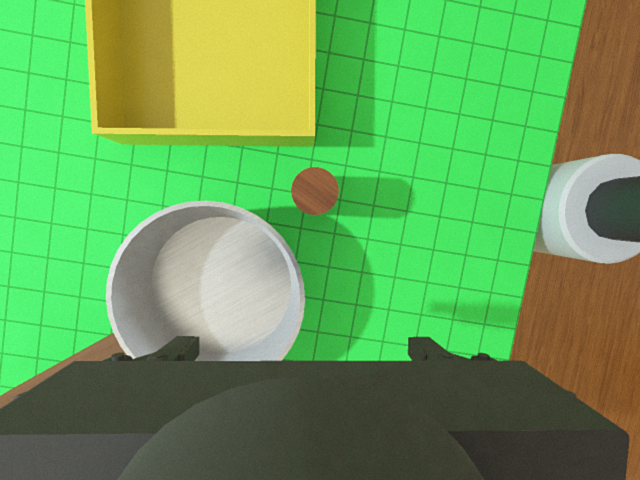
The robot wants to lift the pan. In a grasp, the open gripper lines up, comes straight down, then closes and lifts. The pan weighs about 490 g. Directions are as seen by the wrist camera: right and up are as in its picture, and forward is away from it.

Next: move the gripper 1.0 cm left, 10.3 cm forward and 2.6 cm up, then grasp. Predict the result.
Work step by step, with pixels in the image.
Open fingertips: (233, 271) and (361, 272)
Their height above the table: 2.3 cm
Way in: clear.
The fingers overlap it by 2.5 cm from their tips.
Width at the pads: 1.0 cm
Once gripped, the pads press on it about 20° from head-on.
Weight: about 490 g
Center of mass: (209, 294), 7.3 cm horizontally from the middle of where it's gripped
That's more twist than the pads can resist.
Answer: It swings in the fingers, since they grip too far from its center of mass.

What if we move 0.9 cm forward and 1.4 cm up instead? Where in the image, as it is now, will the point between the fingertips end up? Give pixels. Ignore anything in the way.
(305, 313)

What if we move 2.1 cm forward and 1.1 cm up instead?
(306, 312)
